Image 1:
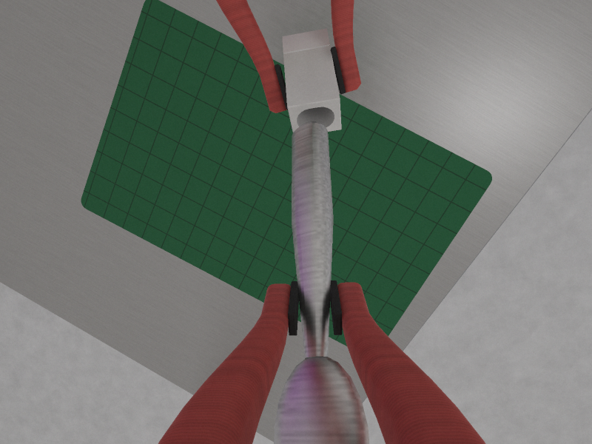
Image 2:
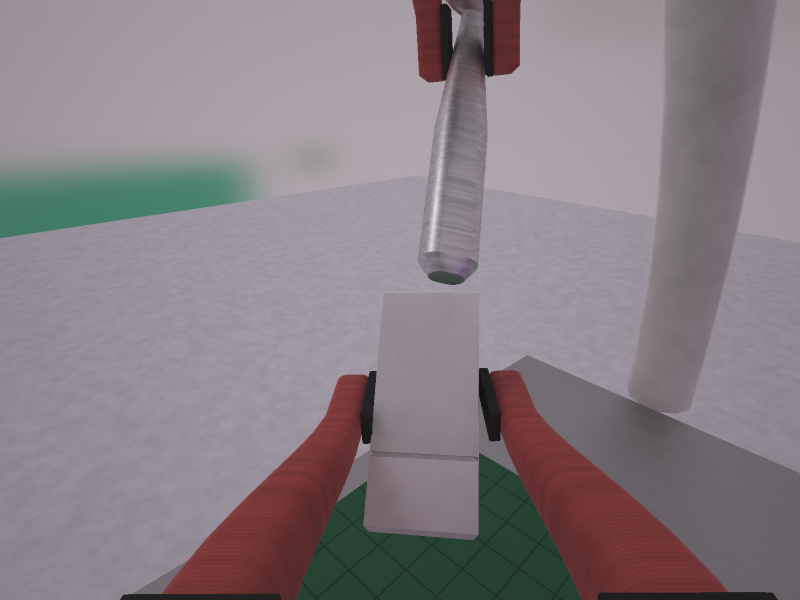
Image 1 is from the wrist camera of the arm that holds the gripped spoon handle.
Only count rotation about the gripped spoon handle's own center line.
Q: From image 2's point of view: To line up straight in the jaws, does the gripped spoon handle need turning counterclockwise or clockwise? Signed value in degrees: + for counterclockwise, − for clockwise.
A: 27
